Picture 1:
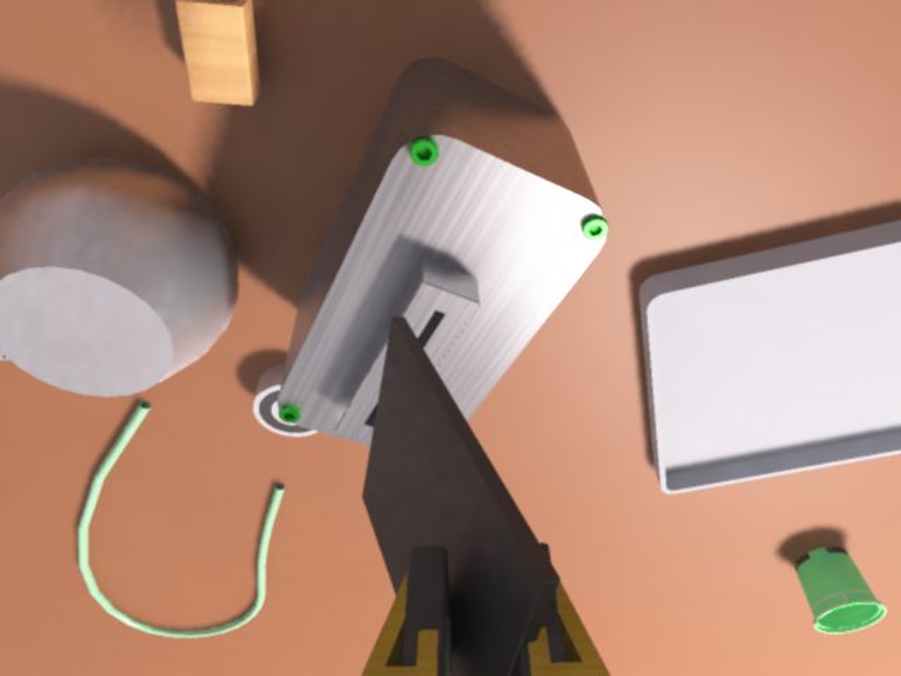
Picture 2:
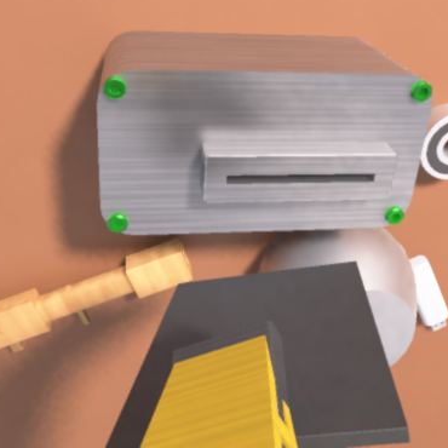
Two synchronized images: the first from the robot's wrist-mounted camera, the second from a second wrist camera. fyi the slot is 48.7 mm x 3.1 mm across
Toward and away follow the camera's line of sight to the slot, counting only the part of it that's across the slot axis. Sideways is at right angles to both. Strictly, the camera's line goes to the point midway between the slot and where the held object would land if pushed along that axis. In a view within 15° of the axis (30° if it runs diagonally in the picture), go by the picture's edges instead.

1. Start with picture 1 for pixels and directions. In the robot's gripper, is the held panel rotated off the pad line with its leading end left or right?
left

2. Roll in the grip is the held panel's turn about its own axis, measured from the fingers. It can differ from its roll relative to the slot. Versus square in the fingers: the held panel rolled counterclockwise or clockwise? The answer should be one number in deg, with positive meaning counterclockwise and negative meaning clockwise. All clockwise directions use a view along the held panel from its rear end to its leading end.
-14

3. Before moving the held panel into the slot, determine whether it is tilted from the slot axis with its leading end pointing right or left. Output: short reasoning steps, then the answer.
Leading end at (381, 413)
50 mm back along its center line: (467, 609)
If it were straight, that would be at (367, 652)
The difference has a component of 97.3 px right
At about 6.36 px/mm, that's 97.3 / 6.36 = 15.3 mm
Its rear end leans asin(15.3 / 50) = 18° that way, so its leading end points left
Final answer: left

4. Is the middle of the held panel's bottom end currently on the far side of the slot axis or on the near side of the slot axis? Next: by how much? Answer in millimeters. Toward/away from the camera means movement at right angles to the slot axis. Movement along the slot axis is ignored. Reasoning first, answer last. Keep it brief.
Picture 1: leading end at (381, 413), slot at (401, 373)
Picture 2: leading end at (266, 276), slot at (302, 178)
Let g be the gap along the axis, d the offset away from picture 1's camera, and s the offset to the right in picture 1
s ≈ -4.5 mm
In picture 1 it looks 8.7 mm out along the axis: 0.71 g + 0.7 d + 0.01 s = 8.7
In picture 2 it looks -21.4 mm across the axis (right is positive): 0.98 d + 0.19 s = -21.4
Solving: g = 33.0 mm, d = -21.0 mm
Final answer: 21.0 mm to the near side

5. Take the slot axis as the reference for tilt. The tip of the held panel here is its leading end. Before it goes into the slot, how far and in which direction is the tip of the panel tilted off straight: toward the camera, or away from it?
10° away from the camera

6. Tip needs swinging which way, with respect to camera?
Toward the camera.

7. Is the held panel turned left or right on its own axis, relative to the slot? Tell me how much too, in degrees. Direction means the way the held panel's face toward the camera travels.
14 deg left
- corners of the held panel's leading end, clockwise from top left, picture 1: (391, 316), (404, 316), (372, 494), (361, 496)
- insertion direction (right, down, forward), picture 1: [-0.05, -0.66, 0.75]
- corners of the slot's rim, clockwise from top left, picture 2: (226, 175), (375, 173), (373, 181), (226, 184)
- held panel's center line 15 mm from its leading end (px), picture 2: (263, 302)
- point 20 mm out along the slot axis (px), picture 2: (321, 211)
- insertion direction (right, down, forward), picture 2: [-0.15, -0.42, 0.90]
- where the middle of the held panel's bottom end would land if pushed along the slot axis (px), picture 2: (244, 212)
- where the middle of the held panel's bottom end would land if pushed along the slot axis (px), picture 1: (387, 314)
